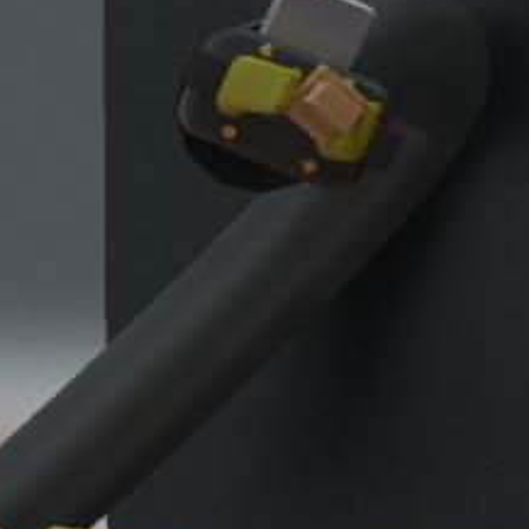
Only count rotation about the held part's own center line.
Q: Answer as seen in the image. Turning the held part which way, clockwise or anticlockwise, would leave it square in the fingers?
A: Anticlockwise
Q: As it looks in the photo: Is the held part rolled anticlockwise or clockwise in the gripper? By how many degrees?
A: Clockwise, 17.8°
